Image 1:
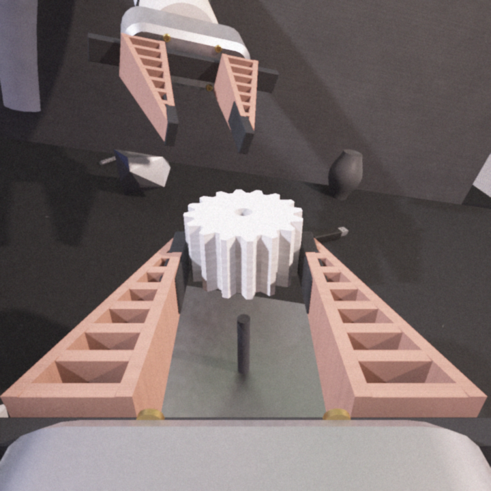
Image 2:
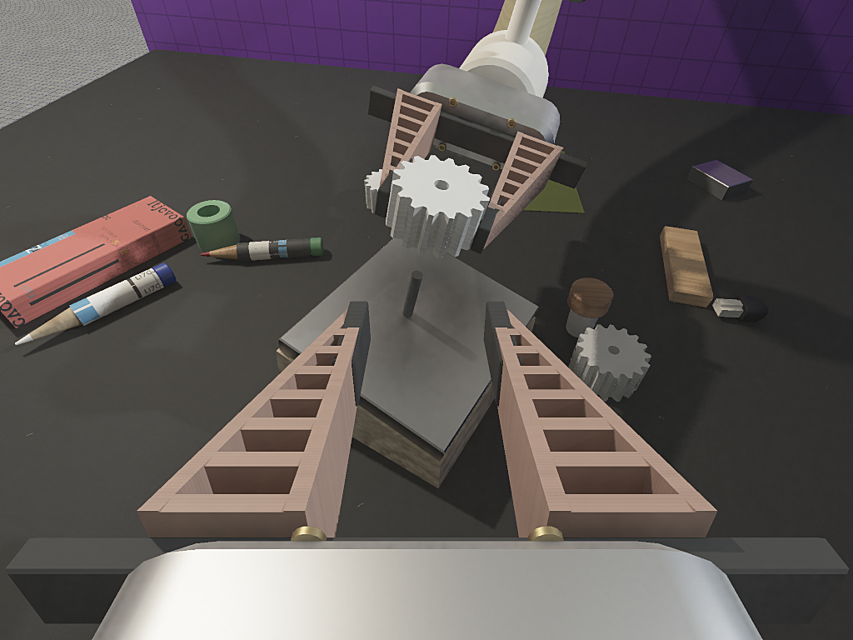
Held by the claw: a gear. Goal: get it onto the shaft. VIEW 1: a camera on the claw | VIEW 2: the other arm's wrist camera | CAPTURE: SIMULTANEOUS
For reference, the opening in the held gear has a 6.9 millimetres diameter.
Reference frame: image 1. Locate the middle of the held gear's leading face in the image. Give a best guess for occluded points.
(243, 265)
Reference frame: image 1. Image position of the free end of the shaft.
(243, 318)
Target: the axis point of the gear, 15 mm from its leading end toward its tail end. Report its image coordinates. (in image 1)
(243, 231)
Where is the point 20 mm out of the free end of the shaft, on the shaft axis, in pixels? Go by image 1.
(243, 281)
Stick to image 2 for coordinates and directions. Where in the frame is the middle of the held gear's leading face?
(431, 225)
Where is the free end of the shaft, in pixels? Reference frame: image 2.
(417, 274)
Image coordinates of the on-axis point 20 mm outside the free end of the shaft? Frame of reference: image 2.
(424, 246)
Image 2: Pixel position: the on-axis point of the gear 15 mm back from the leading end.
(437, 200)
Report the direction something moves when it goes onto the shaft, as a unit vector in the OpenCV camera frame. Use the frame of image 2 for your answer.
[-0.19, 0.61, 0.77]
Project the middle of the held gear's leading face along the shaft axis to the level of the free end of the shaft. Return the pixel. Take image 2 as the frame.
(419, 270)
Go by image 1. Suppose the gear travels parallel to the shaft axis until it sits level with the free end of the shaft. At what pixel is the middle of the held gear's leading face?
(243, 323)
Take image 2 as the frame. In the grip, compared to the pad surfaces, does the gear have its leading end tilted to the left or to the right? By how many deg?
0.0°
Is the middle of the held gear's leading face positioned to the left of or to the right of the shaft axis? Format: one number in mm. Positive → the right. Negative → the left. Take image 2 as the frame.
1
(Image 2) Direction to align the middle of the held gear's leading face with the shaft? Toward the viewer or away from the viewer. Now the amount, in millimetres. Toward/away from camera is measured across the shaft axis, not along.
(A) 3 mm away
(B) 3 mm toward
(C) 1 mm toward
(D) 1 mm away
B
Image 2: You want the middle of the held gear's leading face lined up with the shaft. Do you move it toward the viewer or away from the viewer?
toward
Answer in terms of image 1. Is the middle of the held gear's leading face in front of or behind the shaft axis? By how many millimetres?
3 mm in front
